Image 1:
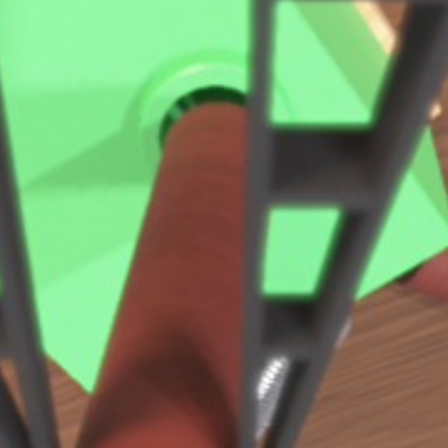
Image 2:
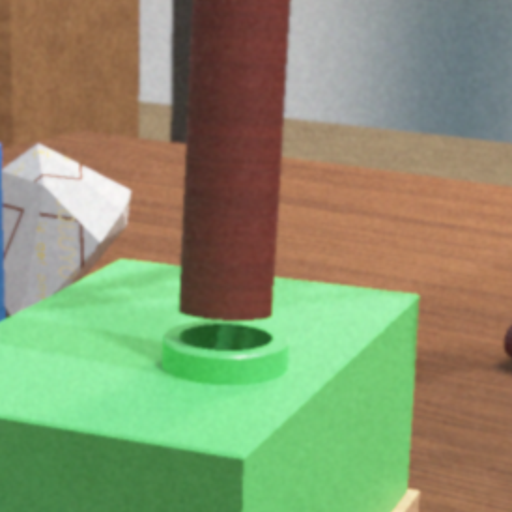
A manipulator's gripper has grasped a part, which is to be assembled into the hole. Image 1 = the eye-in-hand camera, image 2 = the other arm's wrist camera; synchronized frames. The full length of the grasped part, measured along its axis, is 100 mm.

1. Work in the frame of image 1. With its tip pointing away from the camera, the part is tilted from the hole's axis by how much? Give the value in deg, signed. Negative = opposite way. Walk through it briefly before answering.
Tip at (219,159)
50 mm back along its center line: (184,332)
If it were straight, that would be at (220,364)
The difference has a component of 29.9 px towards the camera
At about 6.53 px/mm, that's 29.9 / 6.53 = 4.6 mm
Its back end leans asin(4.6 / 50) = 5° that way, so its tip points away from the camera
Final answer: 5
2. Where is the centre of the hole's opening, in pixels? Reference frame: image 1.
(215,139)
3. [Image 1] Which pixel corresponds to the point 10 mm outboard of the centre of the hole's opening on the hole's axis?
(215,173)
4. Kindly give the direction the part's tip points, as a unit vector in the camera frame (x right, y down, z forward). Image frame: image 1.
[0.09, -0.66, 0.75]
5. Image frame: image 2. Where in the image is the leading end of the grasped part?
(225,313)
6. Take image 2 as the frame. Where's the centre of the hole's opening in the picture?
(225,337)
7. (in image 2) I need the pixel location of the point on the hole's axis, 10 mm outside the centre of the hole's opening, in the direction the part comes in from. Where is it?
(226,285)
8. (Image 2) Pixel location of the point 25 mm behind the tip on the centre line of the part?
(232,178)
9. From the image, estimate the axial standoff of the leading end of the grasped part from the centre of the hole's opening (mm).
4.9
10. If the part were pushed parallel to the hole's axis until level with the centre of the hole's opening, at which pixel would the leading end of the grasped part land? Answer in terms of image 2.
(224,338)
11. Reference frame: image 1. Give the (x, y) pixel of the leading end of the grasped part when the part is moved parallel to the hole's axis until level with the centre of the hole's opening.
(219,143)
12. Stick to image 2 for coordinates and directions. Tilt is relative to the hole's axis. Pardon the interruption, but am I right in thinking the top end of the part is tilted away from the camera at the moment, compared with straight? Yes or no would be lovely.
Yes
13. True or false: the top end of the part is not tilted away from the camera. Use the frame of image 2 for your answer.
False
